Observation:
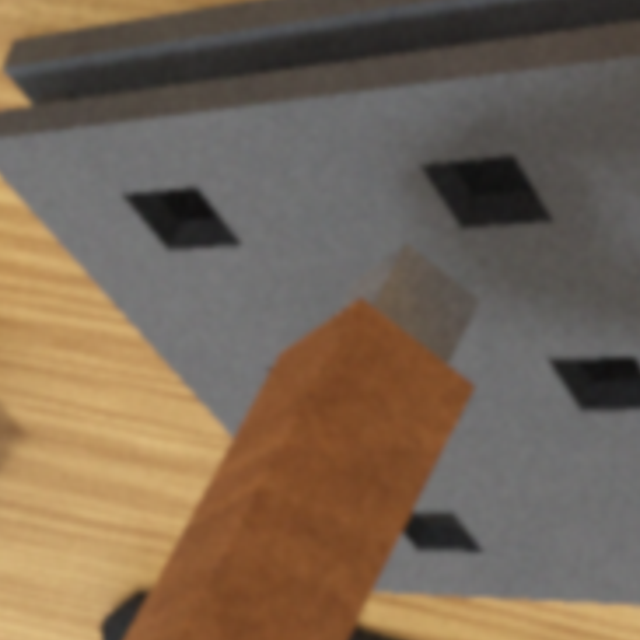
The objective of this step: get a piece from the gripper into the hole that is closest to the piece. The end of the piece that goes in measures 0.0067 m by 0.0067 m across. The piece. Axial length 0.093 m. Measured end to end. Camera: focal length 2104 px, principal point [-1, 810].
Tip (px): [417, 288]
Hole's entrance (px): [486, 193]
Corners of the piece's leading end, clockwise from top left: [355, 277], [407, 240], [481, 299], [427, 333]
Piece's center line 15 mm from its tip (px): [330, 454]
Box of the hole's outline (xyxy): [419, 155, 554, 228]
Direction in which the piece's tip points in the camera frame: [0.46, -0.83, 0.31]
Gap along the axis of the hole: 12 mm
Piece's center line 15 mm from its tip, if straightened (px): [351, 472]
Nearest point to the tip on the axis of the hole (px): [437, 331]
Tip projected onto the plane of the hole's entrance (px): [468, 146]
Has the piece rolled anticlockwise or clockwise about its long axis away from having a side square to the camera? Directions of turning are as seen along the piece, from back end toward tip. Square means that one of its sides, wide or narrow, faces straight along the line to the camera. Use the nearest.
Clockwise
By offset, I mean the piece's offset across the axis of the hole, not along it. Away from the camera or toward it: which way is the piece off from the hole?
toward
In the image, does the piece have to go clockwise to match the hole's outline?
Yes.
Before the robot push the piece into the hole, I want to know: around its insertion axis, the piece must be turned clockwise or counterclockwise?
Clockwise
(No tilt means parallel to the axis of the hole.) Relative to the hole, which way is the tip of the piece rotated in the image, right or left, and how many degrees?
Right, 7 degrees
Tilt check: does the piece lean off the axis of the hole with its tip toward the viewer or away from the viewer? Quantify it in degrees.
Away, 5°
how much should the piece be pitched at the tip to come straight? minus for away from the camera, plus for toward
+5°
